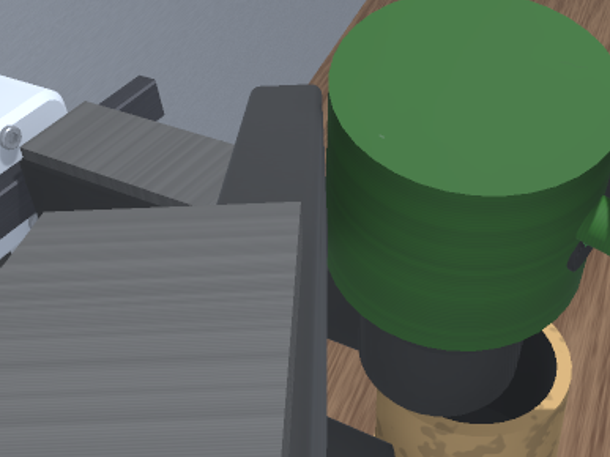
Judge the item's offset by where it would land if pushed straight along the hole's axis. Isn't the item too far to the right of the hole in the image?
No
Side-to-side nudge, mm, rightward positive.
5.1 mm
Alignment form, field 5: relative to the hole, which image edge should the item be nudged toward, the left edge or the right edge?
Right edge
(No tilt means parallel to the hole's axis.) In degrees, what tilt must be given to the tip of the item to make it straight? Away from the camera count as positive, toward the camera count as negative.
-6.8°
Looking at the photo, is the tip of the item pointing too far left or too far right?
It's pointing too far left.
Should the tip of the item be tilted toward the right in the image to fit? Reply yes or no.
yes
